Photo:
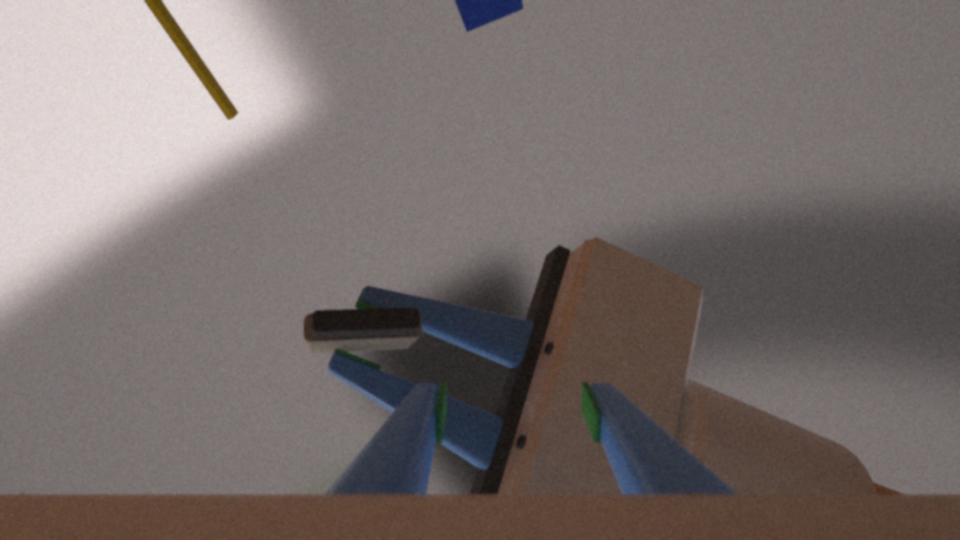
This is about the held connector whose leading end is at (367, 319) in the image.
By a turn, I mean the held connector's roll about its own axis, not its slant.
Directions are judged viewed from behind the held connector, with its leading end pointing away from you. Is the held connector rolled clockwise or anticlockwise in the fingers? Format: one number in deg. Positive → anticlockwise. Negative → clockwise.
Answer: -24.9
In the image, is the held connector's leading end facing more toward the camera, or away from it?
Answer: toward
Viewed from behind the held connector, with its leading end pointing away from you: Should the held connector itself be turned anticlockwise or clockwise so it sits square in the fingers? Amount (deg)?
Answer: anticlockwise, 24.9°
